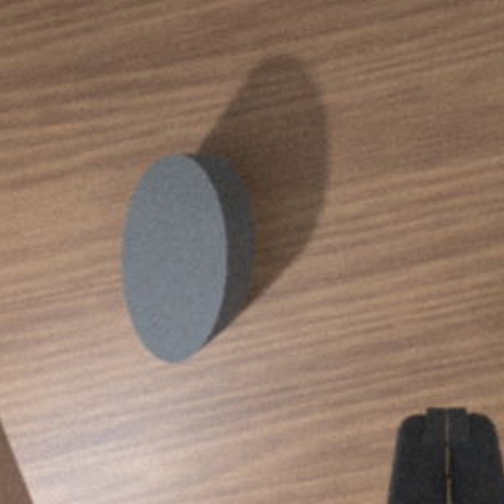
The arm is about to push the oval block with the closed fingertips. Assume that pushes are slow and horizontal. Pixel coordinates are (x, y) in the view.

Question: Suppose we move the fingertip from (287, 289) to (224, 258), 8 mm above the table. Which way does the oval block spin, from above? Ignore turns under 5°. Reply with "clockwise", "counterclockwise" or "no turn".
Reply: no turn
